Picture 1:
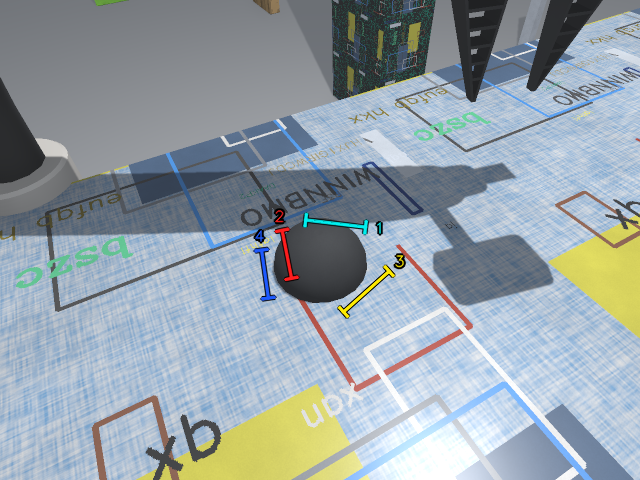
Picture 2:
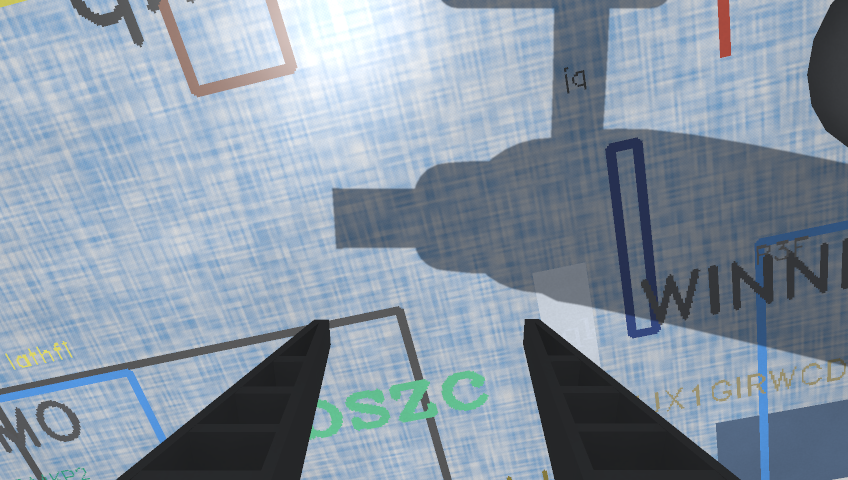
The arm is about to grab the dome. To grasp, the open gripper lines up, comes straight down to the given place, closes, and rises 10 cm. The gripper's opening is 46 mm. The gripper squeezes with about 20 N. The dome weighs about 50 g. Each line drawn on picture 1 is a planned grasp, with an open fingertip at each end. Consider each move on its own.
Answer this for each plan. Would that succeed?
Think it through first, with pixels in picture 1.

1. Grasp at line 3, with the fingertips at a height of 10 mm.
Open fingertips: (343, 311) and (389, 271)
Way in: clear.
Between the pads: nothing. They close 9 mm to the side of it.
Answer: No.

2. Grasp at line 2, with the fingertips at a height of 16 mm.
Open fingertips: (282, 230) and (291, 278)
Way in: a finger hits the dome at (296, 276).
Answer: No.
